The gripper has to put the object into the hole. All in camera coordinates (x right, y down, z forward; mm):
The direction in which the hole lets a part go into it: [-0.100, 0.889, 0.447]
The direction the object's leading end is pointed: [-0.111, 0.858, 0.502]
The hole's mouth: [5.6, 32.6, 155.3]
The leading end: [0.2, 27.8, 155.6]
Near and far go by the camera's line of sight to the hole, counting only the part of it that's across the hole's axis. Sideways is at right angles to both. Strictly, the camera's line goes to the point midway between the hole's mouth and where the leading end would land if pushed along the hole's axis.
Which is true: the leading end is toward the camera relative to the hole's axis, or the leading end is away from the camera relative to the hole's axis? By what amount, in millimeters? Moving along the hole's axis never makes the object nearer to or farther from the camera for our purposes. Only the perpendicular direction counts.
away, 1.8 mm

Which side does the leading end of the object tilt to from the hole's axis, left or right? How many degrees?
left, 1°

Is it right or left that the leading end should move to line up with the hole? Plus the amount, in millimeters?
right, 6.0 mm

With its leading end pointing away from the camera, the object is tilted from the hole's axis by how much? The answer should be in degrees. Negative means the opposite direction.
4
